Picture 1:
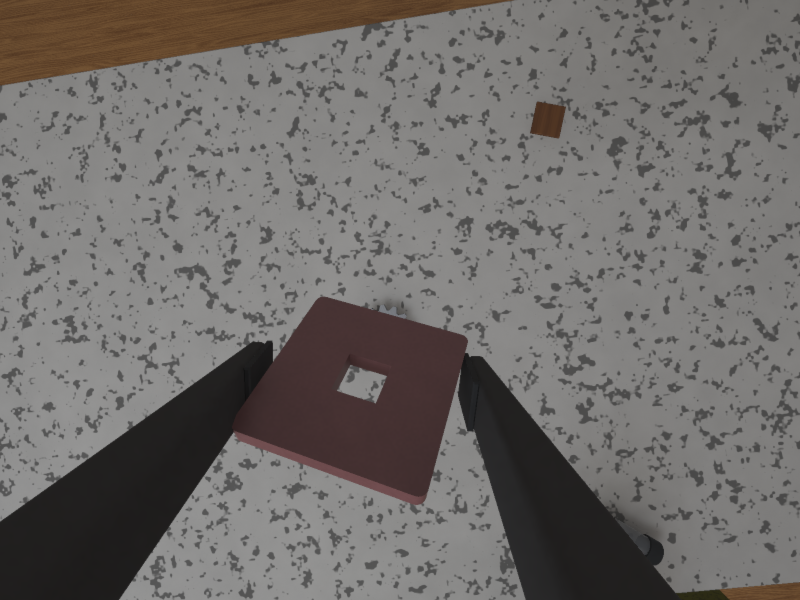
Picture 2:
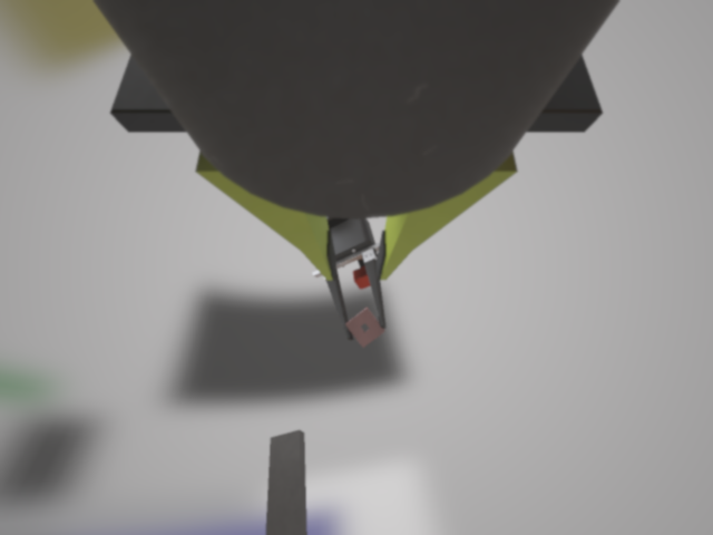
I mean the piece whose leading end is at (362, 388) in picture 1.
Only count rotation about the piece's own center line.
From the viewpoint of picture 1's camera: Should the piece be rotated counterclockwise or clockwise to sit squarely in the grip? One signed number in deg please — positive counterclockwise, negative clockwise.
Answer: 16
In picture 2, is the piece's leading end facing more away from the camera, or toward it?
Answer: Toward
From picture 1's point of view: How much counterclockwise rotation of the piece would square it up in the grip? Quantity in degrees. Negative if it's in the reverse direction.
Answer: 16
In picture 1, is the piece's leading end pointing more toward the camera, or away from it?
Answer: Away
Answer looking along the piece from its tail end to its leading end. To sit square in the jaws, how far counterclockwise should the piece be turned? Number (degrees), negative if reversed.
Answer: 16
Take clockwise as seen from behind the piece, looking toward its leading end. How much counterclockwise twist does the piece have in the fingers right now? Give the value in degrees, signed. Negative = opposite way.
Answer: -16
